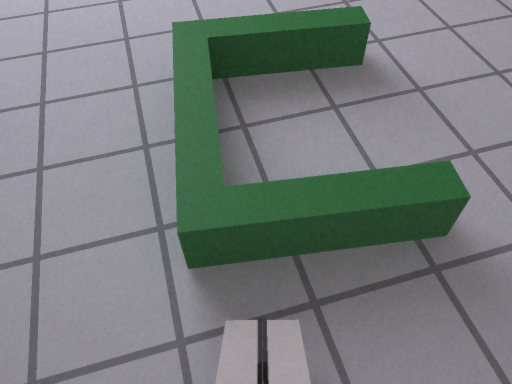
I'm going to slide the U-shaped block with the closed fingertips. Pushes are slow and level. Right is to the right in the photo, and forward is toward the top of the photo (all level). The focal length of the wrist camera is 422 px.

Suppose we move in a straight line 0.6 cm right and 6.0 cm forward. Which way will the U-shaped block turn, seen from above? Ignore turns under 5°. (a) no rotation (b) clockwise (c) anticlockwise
a
